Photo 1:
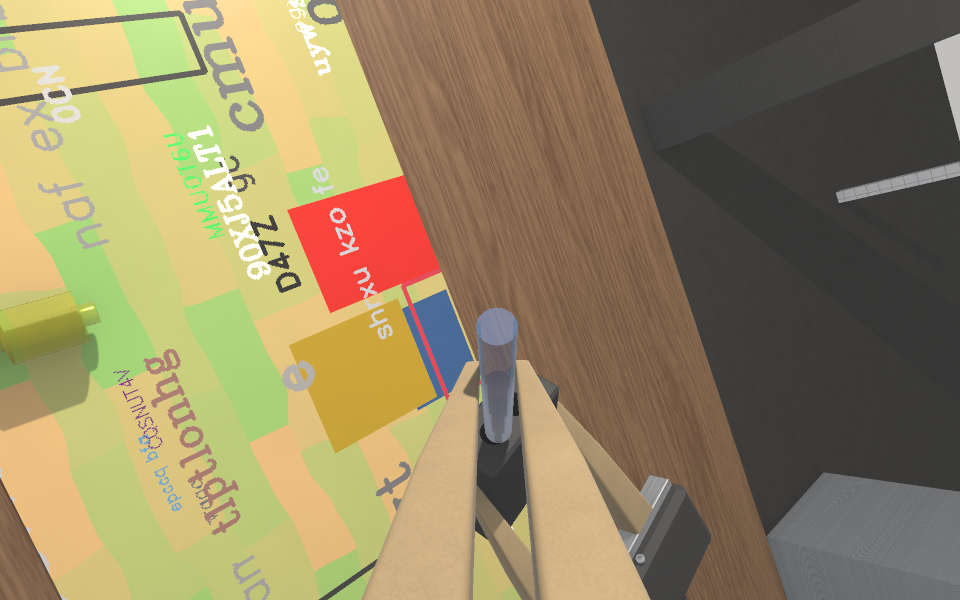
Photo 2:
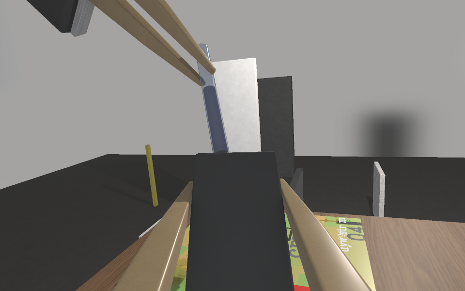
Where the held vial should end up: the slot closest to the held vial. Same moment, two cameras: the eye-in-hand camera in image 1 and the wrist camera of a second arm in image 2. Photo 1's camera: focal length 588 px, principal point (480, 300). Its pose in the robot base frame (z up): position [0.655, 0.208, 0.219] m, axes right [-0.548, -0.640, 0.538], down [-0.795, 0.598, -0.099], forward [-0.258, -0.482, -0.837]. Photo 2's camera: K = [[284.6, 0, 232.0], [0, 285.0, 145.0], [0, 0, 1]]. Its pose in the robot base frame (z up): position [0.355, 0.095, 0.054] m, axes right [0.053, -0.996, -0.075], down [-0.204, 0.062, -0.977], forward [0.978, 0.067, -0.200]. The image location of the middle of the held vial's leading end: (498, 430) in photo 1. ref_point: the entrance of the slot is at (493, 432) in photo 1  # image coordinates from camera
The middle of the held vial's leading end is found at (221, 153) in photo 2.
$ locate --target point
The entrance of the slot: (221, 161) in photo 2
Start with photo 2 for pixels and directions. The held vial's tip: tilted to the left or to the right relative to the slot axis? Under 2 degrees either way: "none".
Right
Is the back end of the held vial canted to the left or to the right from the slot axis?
Left
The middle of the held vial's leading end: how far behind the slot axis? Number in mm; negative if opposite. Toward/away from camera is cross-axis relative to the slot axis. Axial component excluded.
-2.5
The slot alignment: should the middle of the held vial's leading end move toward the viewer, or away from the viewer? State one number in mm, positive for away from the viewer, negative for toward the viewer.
2.5
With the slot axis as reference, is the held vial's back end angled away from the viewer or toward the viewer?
Toward
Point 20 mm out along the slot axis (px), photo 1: (492, 408)
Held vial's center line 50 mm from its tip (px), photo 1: (497, 390)
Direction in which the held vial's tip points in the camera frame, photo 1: [0.03, 0.47, 0.88]
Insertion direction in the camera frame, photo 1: [0.04, 0.65, 0.76]
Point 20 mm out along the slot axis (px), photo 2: (221, 137)
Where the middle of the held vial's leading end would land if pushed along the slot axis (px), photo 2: (221, 159)
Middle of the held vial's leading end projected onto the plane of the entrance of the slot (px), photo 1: (498, 435)
